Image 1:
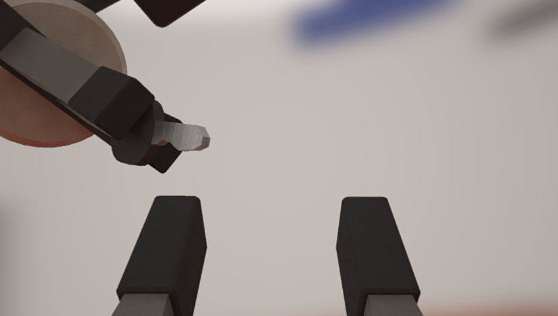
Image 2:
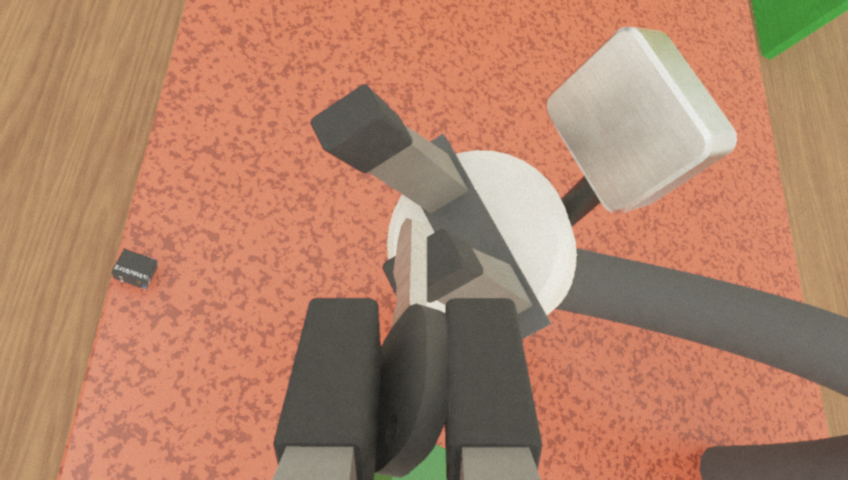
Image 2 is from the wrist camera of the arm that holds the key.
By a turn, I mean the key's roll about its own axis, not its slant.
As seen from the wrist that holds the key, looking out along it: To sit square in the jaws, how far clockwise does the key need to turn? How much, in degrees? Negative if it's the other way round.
-25
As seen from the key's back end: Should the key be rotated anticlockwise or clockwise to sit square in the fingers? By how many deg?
25° anticlockwise
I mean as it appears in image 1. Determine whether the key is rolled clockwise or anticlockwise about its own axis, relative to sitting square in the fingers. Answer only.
anticlockwise
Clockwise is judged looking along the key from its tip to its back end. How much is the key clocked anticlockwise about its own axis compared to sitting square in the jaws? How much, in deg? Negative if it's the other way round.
25
